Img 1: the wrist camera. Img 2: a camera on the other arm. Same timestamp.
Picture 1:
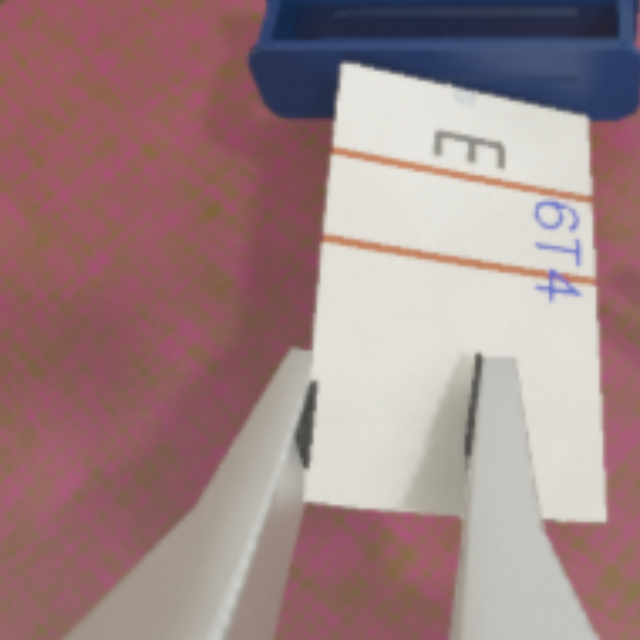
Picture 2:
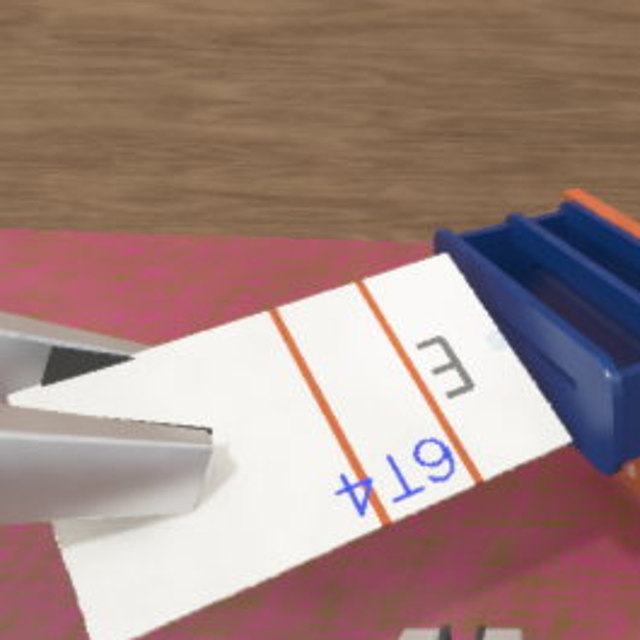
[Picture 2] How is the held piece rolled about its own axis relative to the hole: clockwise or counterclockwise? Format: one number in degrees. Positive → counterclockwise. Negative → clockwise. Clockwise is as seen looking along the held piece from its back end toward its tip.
-24.7
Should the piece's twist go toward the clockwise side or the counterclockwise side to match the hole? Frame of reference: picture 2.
counterclockwise
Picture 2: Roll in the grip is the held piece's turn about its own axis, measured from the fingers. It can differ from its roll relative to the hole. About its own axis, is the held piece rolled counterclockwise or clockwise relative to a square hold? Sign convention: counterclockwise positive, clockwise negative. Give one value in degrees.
-24.8
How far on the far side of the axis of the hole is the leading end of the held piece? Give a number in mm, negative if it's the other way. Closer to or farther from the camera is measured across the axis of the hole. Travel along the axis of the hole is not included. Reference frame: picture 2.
-4.8
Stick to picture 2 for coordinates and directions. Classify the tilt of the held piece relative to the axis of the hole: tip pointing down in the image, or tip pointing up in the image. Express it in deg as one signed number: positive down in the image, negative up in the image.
-4.5
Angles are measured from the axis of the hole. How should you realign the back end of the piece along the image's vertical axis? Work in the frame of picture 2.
Tilt it up
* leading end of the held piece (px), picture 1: (468, 91)
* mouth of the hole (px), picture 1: (445, 78)
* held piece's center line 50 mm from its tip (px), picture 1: (463, 320)
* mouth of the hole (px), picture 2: (512, 330)
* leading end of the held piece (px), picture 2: (506, 342)
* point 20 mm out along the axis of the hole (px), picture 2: (423, 355)
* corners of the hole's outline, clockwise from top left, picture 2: (459, 279), (576, 380), (576, 390), (460, 288)
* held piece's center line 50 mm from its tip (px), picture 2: (264, 434)
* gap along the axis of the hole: 4.0 mm
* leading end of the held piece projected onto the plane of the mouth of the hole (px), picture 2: (523, 337)
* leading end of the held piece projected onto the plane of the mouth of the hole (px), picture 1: (470, 76)
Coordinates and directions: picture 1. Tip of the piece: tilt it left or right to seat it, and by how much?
Right by 2.4°
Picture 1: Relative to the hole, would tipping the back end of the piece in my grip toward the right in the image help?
No
